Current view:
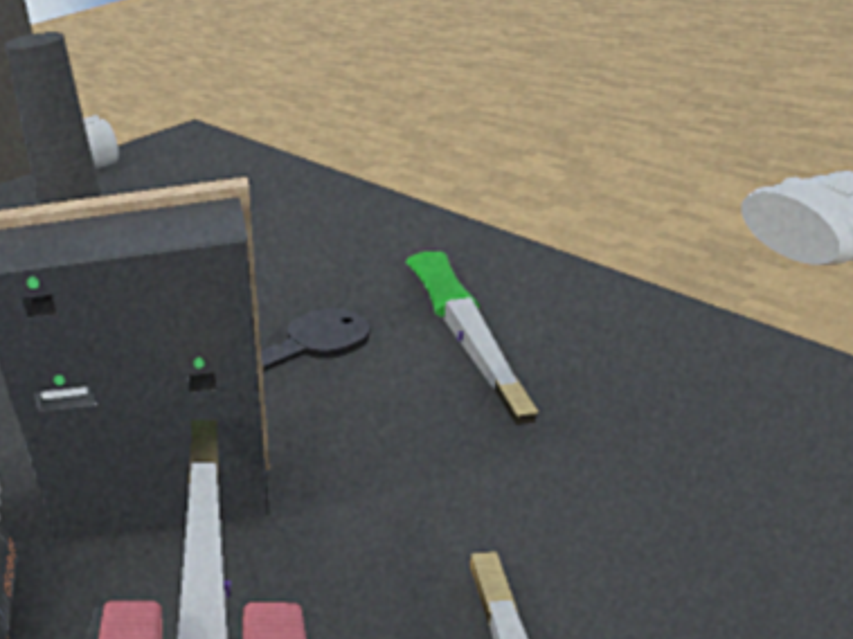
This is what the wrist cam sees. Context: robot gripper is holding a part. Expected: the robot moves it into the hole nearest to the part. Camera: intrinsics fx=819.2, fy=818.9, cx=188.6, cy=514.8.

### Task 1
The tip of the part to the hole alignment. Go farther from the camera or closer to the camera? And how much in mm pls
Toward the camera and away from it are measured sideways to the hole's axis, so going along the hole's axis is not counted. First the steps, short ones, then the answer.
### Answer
Tip at (204, 426), hole at (201, 382)
Gap along the axis ≈ 11.9 mm
Pushed straight in, it lands at (202, 393)
Its miss has a component of 10.6 px farther from the camera
Scale that way ≈ 3.99 px/mm
Offset = 10.6 / 3.99 = 2.7 mm
So: 2.7 mm closer

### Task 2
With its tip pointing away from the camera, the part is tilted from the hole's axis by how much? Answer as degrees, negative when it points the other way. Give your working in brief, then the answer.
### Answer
If it were straight, the part would be seen about 36° from end-on
It's seen about 38° from end-on
Its back end leans 38 - 36 = 2° farther from the camera, so its tip points closer to the camera
So: -2

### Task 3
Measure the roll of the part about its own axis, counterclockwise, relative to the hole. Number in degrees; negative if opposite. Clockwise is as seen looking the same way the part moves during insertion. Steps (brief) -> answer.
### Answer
Across its tip, its midline runs from (191, 425) to (216, 426)
Matched to the hole, that would run from (191, 427) to (216, 424)
So it's rolled about 7° clockwise
So: -7

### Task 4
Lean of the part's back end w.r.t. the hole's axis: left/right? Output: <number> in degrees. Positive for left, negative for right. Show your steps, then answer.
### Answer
Tip at (204, 426)
50 mm back along its center line: (202, 619)
If it were straight, that would be at (216, 613)
The difference has a component of 14.6 px left
At about 6.35 px/mm, that's 14.6 / 6.35 = 2.3 mm
Its back end leans asin(2.3 / 50) = 3° that way, so its tip points right
So: 3

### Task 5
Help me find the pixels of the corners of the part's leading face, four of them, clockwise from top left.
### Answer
(191, 419), (217, 419), (216, 432), (191, 432)

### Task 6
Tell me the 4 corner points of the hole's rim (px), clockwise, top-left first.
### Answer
(186, 375), (214, 372), (216, 389), (189, 392)

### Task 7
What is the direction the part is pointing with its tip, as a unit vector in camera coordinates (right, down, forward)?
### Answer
[0.02, -0.69, 0.72]

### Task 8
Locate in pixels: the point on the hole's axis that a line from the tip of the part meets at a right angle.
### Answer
(203, 415)
